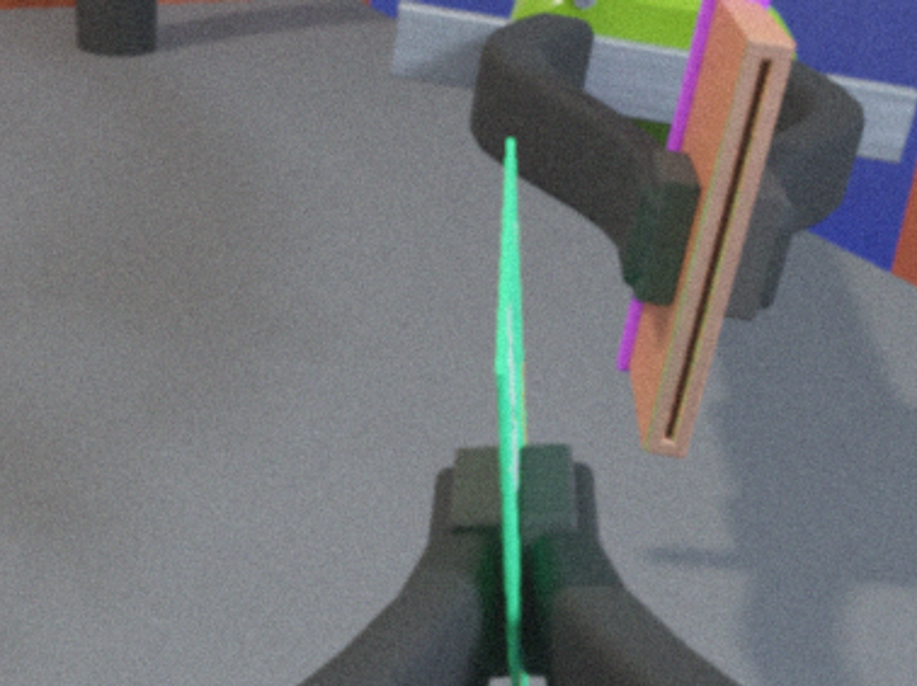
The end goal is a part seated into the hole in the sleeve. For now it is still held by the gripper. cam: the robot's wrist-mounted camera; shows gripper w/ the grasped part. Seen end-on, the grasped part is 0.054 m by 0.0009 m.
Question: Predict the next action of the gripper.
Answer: Turn the part 13° clockwise, as seen from its rear end. Shift the part 28.1 mm to the right and 4.3 mm nearer to the camera. Then slide it straight in.

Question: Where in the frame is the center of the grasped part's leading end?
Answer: (518, 332)

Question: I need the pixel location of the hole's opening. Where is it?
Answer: (714, 262)

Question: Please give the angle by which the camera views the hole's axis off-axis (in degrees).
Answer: 19

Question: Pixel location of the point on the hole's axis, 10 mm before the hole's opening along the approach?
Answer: (722, 285)

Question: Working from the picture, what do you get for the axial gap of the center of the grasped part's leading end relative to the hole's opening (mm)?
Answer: 2.0

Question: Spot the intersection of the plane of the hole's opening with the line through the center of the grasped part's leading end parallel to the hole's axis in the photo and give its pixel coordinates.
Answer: (518, 327)

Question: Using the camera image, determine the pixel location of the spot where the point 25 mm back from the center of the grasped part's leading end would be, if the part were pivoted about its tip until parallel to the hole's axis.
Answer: (517, 399)
